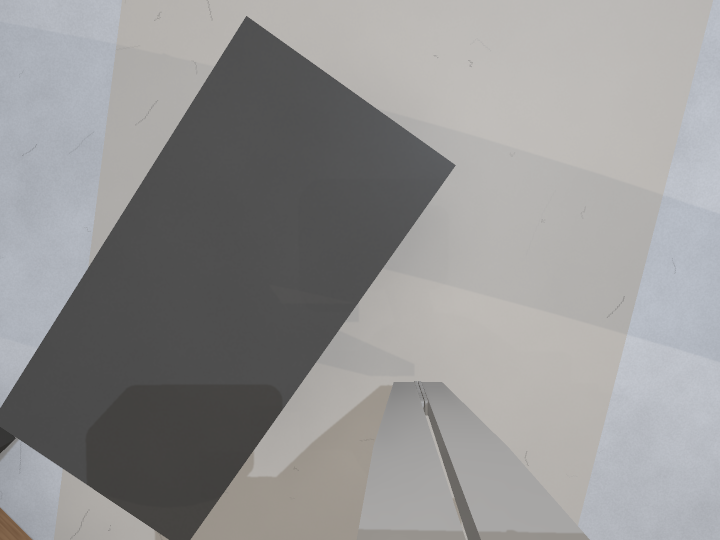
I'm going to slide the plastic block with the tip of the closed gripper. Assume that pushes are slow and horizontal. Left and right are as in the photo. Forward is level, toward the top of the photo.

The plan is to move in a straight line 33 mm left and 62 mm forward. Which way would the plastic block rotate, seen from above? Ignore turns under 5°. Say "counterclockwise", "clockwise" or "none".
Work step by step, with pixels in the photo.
The push goes from (417, 386) to (331, 225).
In the photo, it goes mostly up.
The center of mass is at (251, 284). Projected to the push's height, it's at (268, 278).
The push's line passes right of the center of mass.
Pushing up, right of the center of mass, turns it counterclockwise.
Answer: counterclockwise
